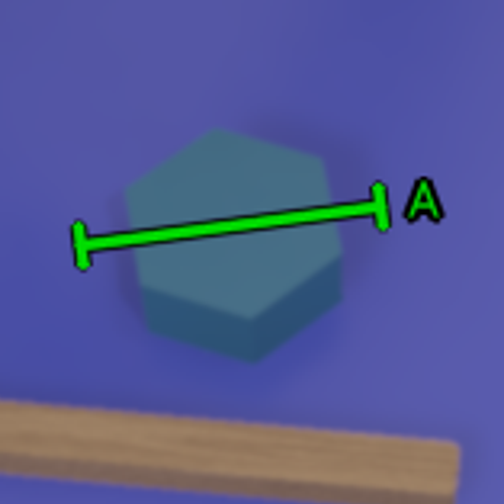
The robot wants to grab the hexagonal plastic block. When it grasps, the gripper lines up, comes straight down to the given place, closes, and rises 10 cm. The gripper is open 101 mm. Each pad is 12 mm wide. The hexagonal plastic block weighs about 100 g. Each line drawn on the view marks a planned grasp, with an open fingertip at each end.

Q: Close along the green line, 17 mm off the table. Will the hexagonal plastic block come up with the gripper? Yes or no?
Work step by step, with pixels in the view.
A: Open fingertips: (80, 245) and (380, 206)
Way in: clear.
The fingers overlap it by 13 mm from their tips.
Width at the pads: 66 mm
Once gripped, the pads press on it head-on.
Weight: about 100 g
Center of mass: (234, 245), 6 mm horizontally from the middle of where it's gripped
The pads can hold that.
Answer: Yes
